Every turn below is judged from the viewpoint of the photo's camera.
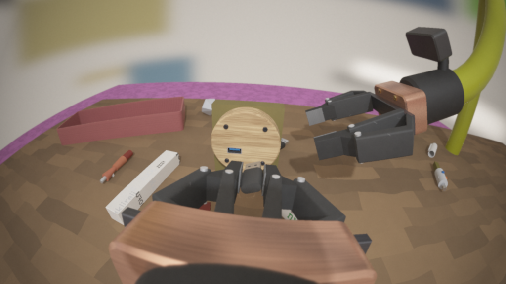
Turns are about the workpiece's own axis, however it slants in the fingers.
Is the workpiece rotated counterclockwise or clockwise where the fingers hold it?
Counterclockwise
